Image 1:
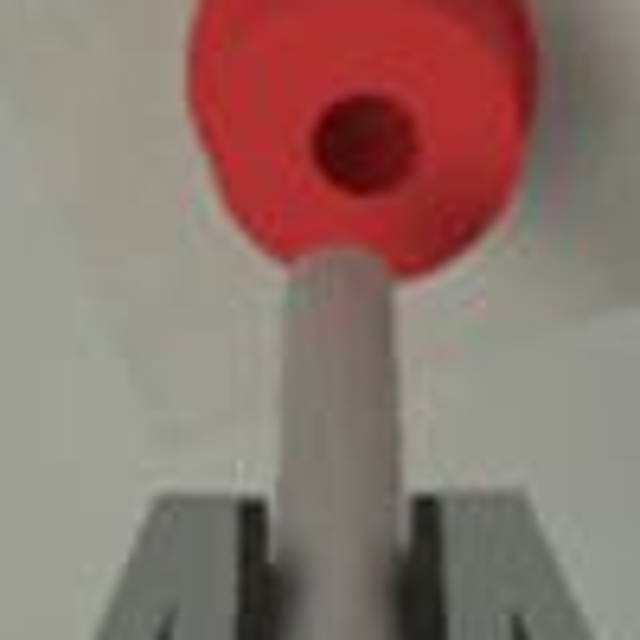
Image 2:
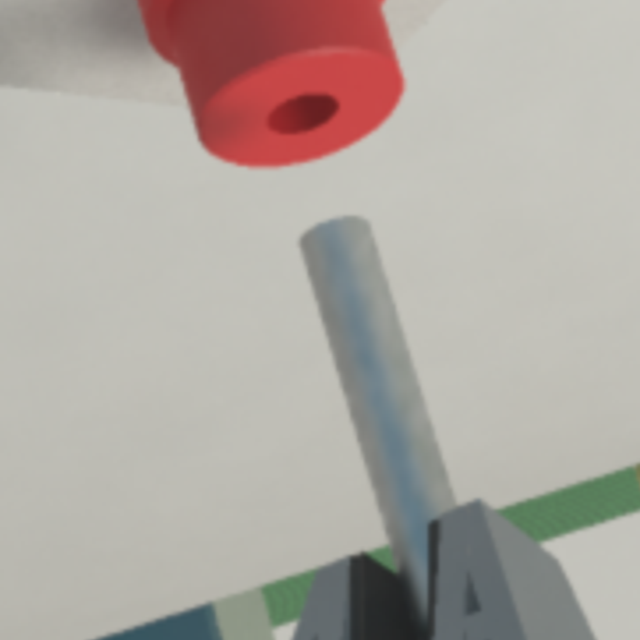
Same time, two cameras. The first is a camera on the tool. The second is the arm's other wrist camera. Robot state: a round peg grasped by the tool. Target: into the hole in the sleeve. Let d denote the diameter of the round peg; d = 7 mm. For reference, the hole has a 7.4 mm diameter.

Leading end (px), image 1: [339, 296]
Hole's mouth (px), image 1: [365, 145]
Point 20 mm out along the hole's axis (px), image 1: [370, 268]
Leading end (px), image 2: [334, 234]
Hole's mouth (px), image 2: [302, 114]
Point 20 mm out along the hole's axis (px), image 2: [358, 299]
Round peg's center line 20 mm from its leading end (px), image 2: [394, 431]
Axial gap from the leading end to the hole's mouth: 14.9 mm
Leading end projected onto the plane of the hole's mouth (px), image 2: [291, 93]
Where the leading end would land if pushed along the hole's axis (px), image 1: [337, 203]
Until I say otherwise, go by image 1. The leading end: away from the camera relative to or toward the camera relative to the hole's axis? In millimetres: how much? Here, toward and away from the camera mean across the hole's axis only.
4.1 mm away
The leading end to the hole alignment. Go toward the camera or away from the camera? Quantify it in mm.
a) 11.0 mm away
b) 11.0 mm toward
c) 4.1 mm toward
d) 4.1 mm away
c
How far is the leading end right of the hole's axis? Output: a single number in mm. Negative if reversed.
-2.0
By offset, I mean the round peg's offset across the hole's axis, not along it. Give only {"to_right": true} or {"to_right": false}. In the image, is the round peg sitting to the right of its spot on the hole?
{"to_right": false}
